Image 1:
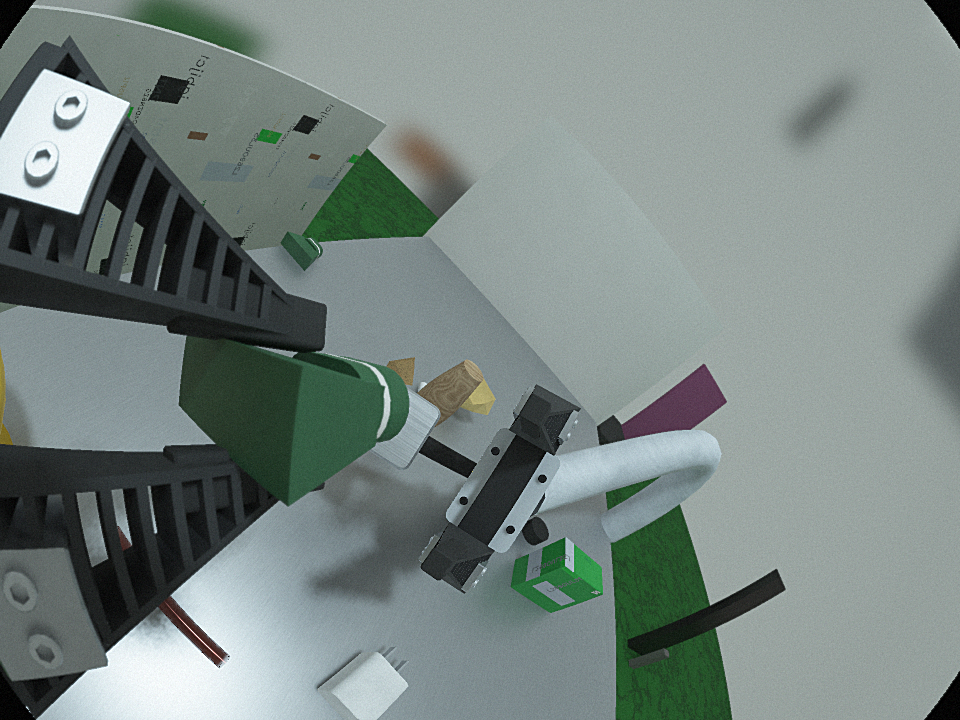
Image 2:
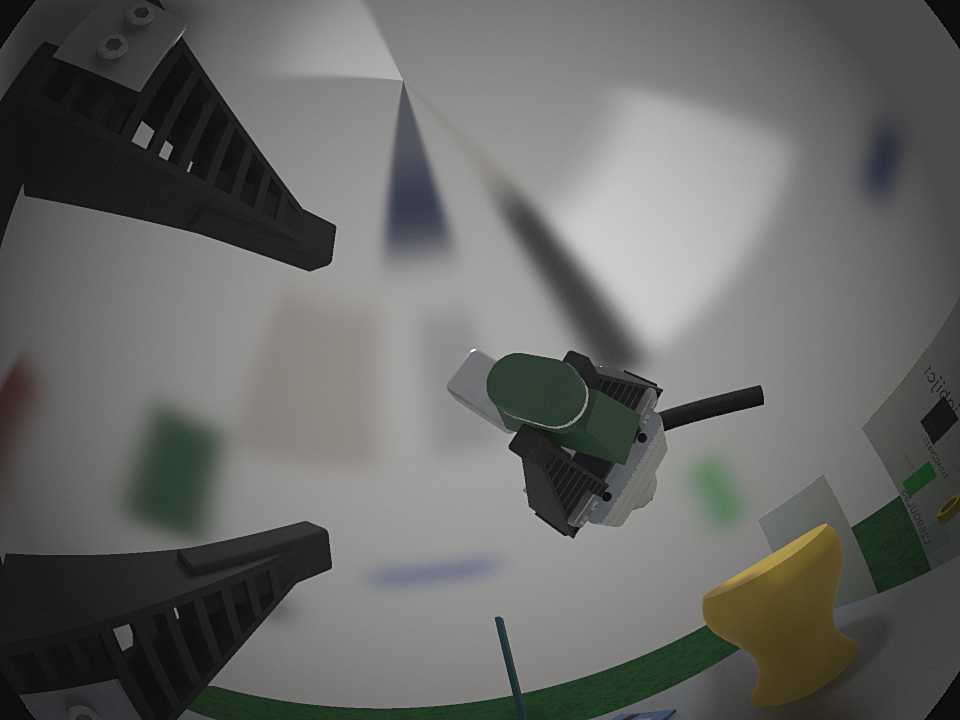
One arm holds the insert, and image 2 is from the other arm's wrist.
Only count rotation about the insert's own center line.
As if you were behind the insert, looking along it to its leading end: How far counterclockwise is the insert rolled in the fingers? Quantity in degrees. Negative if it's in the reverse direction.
-13
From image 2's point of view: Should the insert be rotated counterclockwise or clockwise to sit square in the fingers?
clockwise
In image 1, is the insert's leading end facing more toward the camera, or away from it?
away
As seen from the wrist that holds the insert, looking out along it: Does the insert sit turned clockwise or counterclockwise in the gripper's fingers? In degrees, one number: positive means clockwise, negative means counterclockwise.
13
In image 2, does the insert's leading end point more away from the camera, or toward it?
toward
